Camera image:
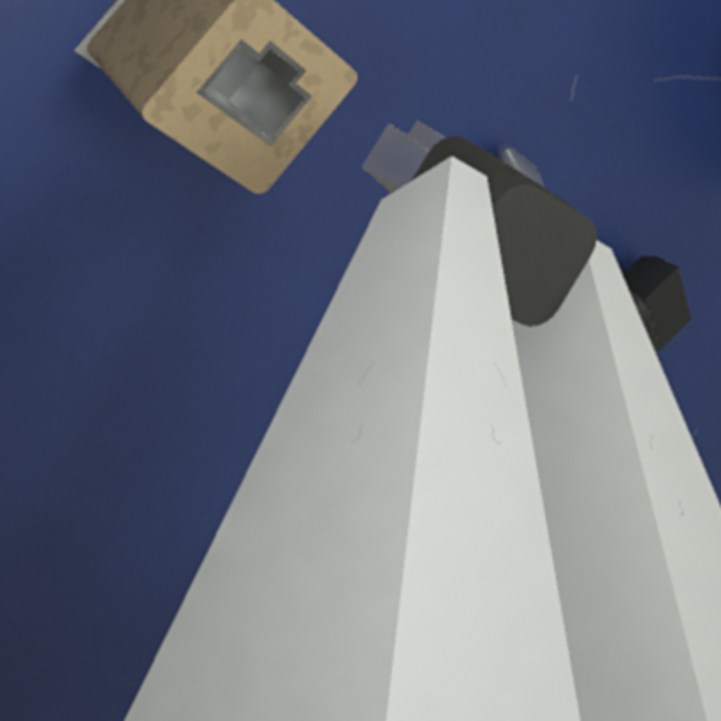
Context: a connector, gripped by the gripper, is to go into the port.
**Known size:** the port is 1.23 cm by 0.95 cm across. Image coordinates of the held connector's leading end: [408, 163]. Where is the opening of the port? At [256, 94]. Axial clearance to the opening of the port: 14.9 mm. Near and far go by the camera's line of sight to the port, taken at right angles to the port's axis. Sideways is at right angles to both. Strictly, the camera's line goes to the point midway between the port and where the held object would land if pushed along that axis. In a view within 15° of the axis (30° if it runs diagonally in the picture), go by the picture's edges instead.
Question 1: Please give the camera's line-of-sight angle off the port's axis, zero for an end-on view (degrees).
31 degrees

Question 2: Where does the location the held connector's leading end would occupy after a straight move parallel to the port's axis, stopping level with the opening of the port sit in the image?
[355, 122]

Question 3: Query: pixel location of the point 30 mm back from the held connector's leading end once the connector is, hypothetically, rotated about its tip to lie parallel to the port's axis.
[547, 273]

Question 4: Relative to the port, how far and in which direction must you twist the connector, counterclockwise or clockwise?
Twist it 8° clockwise.

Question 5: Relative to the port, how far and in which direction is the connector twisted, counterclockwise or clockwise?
It's twisted 8° counterclockwise.

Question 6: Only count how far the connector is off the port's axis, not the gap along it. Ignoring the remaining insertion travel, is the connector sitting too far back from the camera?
Yes.

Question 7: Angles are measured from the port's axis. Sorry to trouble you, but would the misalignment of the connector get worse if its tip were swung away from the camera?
Yes
